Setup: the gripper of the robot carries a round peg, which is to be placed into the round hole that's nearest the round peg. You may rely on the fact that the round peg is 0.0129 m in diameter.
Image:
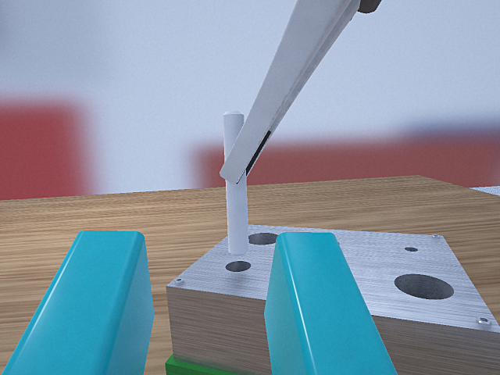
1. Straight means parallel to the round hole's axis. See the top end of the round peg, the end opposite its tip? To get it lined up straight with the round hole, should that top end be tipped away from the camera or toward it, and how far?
Toward the camera, 4 degrees.
